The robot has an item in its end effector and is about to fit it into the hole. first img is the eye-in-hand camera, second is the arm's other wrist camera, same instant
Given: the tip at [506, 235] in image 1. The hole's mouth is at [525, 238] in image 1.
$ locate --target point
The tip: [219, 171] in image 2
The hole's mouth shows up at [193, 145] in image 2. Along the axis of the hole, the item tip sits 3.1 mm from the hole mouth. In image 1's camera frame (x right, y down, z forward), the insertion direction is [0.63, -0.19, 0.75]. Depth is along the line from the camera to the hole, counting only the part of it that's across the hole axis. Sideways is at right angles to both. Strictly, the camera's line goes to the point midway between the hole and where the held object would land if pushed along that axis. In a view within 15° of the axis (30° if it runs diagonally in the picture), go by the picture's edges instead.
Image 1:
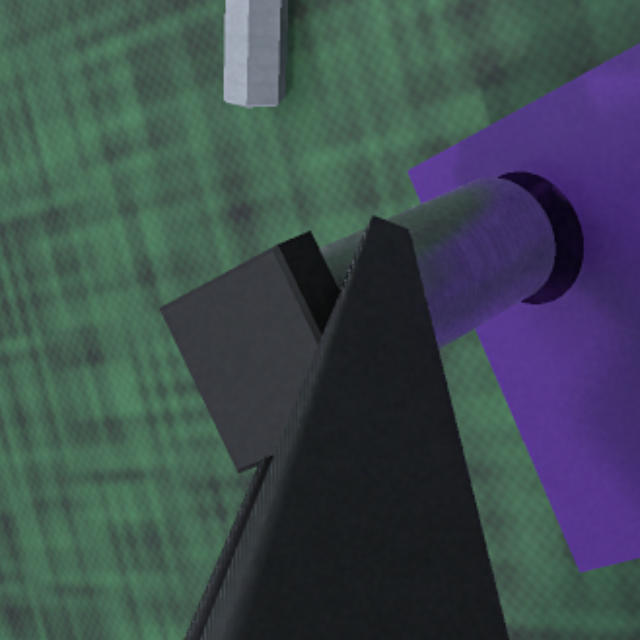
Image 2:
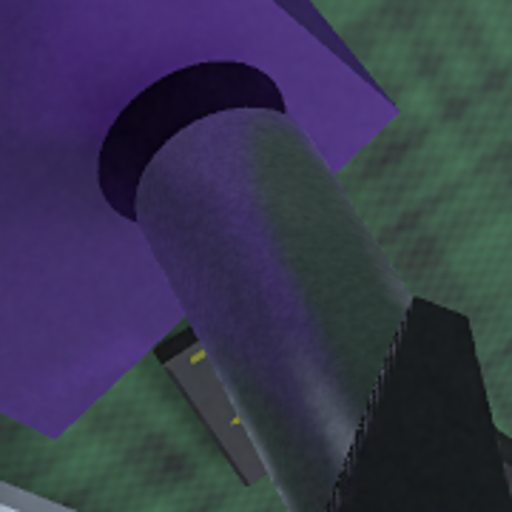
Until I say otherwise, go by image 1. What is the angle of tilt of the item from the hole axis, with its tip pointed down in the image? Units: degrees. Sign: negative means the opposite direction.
-4
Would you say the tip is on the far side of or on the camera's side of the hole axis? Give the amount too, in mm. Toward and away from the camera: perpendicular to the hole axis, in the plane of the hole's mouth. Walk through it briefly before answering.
Image 1: tip at [506, 235], hole at [525, 238]
Image 2: tip at [219, 171], hole at [193, 145]
Let g be the gap along the axis, d the offset away from image 1's camera, and s the offset downward in image 1
s ≈ -1.2 mm
In image 1 it looks 2.1 mm out along the axis: 0.6 g + 0.8 d = 2.1
In image 2 it looks 3.0 mm out along the axis: 0.72 g - 0.11 d - 0.68 s = 3.0
Solving: g = 3.1 mm, d = 0.3 mm
Answer: Far side, 0.3 mm
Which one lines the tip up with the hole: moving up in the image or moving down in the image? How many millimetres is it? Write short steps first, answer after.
Tip at [506, 235], hole at [525, 238]
Gap along the axis ≈ 3.1 mm
Pushed straight in, it lands at [520, 230]
Its miss has a component of 9.1 px up in the image
Scale that way ≈ 7.84 px/mm
Offset = 9.1 / 7.84 = 1.2 mm
Answer: Down, 1.2 mm
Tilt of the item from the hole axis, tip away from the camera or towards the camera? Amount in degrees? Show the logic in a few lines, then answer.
Tip at [506, 235]
30 mm back along its center line: [367, 307]
If it were straight, that would be at [350, 291]
The difference has a component of 9.9 px towards the camera
At about 6.57 px/mm, that's 9.9 / 6.57 = 1.5 mm
Its back end leans asin(1.5 / 30) = 3° that way, so its tip points away from the camera
Answer: Away, 3°
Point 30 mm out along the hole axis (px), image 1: [374, 294]
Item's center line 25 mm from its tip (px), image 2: [332, 368]
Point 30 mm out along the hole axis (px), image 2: [358, 380]
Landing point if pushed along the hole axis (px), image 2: [203, 149]
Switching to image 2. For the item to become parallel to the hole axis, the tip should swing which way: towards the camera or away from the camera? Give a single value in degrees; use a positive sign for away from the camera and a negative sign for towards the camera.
-4
